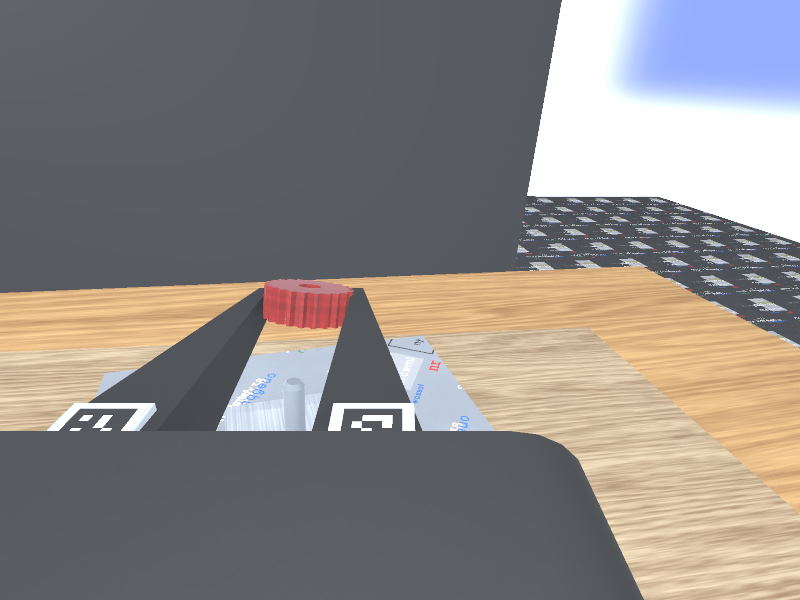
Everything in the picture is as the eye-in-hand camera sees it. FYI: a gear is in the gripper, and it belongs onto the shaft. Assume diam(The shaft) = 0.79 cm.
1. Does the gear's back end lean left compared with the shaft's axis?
No
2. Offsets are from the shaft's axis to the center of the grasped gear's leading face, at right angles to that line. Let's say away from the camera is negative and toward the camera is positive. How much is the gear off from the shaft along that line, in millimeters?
-10 mm
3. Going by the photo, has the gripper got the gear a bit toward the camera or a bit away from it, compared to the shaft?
A bit away from the camera, 10 mm.
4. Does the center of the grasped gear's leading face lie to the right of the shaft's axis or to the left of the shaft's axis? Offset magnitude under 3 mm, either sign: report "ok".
Right
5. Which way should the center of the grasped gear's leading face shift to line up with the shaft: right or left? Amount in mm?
Left, 6 mm
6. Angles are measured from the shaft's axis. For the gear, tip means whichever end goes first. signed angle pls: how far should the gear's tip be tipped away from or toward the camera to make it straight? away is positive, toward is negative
+15°
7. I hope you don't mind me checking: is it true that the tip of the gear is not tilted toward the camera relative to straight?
No
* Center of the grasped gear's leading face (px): (307, 318)
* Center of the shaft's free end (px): (293, 381)
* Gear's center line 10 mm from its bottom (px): (309, 291)
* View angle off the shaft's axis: 55°
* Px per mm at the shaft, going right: 2.8
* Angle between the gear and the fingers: 105°
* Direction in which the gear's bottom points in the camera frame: [-0.11, 0.98, 0.16]
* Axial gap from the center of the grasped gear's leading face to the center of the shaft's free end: 20 mm
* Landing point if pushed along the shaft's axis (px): (308, 365)
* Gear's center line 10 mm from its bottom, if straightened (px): (307, 293)
